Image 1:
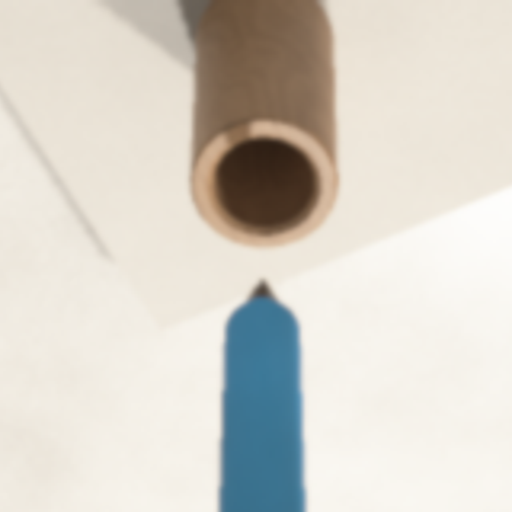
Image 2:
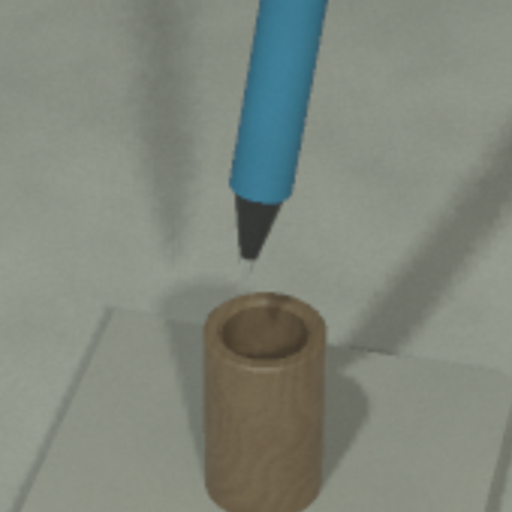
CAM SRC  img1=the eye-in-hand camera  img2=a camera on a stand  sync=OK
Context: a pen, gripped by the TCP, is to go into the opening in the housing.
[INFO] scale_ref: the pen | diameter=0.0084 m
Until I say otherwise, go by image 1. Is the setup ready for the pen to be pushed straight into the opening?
No. Swing the pen's back end 13° farther from the camera, pivoting on its leading end. Shift the pen 4 mm closer to the camera. Then guide it straight in.

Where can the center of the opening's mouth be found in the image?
(264, 186)

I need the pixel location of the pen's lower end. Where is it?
(262, 281)

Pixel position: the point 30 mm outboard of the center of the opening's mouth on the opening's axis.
(263, 358)

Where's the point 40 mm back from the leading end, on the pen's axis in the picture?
(262, 456)

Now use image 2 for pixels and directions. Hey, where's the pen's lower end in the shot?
(244, 277)

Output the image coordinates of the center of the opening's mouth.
(265, 329)

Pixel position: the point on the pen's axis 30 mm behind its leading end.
(281, 72)

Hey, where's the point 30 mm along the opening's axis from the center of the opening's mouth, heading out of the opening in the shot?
(267, 151)

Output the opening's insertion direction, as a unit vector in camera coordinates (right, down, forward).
[0.01, 0.75, 0.66]

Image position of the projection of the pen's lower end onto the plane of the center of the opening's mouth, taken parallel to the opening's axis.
(244, 343)

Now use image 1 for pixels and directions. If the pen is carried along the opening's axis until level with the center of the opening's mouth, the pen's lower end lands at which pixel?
(262, 218)

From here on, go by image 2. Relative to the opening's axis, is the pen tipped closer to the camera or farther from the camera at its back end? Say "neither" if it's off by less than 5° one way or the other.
Farther

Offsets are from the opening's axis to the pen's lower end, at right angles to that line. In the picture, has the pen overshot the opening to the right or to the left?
It has overshot to the left.

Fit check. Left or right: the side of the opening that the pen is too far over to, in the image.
Left
